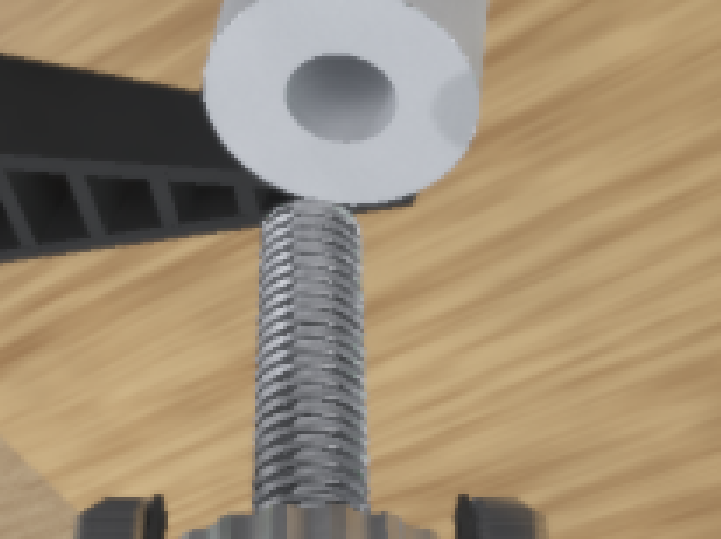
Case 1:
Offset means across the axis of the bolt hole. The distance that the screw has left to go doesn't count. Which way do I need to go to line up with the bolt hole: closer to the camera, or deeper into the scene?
Closer to the camera.
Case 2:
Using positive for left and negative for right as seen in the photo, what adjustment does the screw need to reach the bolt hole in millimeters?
-1 mm
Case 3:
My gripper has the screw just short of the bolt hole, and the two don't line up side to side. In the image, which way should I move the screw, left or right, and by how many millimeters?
Right, 1 mm
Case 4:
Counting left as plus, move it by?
-1 mm
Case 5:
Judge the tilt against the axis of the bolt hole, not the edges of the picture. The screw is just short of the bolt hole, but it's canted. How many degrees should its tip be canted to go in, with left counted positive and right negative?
-7°
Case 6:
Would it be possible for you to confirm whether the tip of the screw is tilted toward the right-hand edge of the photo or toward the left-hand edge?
It is tilted toward the left-hand edge.
